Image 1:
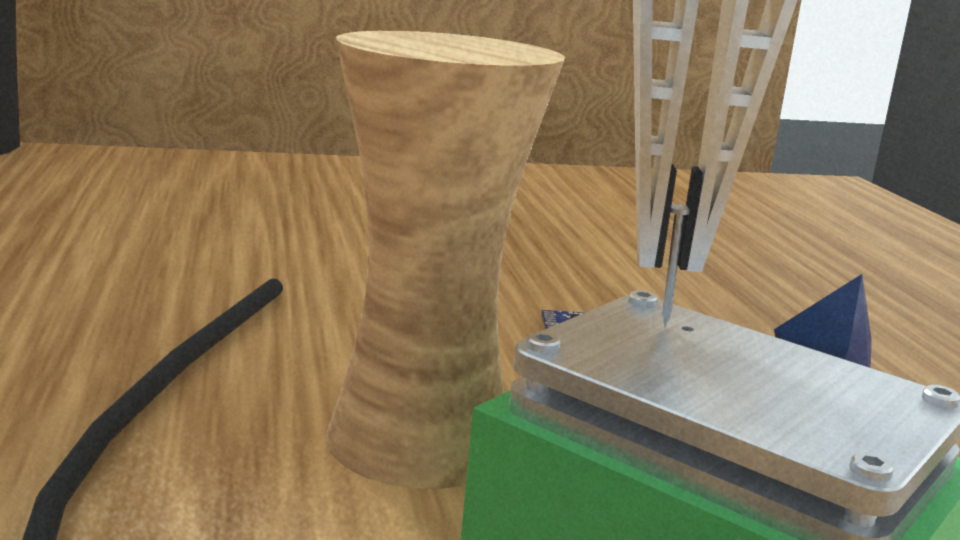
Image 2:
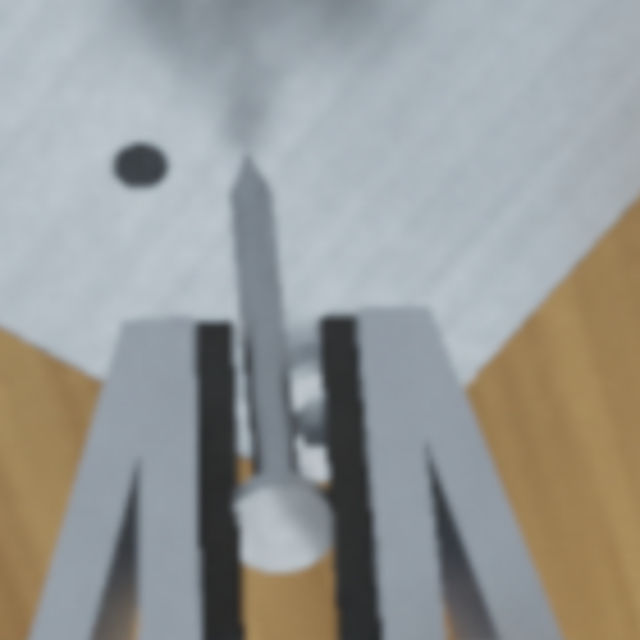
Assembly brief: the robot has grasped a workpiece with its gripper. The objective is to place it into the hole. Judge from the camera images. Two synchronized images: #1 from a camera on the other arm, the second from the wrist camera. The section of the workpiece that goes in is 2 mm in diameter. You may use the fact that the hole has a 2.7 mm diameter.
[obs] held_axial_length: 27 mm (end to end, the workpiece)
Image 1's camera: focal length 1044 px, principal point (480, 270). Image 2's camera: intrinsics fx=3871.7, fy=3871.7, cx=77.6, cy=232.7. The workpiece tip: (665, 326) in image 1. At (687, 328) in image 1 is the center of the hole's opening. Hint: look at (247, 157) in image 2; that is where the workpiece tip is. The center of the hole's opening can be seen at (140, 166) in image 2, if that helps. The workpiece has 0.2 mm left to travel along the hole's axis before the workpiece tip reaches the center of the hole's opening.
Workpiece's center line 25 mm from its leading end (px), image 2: (278, 502)
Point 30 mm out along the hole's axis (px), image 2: (140, 590)
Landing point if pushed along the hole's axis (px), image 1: (665, 327)
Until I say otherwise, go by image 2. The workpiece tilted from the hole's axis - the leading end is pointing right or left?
Left
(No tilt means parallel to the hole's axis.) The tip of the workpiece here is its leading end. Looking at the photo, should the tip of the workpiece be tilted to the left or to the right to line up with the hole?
To the right.
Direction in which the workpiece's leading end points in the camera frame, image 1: [-0.06, 0.95, 0.32]
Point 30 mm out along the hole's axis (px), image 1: (709, 194)
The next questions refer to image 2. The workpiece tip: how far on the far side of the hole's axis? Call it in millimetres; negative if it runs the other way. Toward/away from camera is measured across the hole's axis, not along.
-0.5
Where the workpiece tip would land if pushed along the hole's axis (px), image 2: (247, 155)
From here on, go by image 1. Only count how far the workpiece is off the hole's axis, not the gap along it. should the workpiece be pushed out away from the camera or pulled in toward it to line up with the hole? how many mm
pushed out away from the camera, 1.3 mm
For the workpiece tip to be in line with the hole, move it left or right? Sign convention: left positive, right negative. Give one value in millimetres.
-4.8
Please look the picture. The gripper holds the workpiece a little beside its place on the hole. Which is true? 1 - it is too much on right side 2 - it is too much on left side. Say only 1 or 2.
2
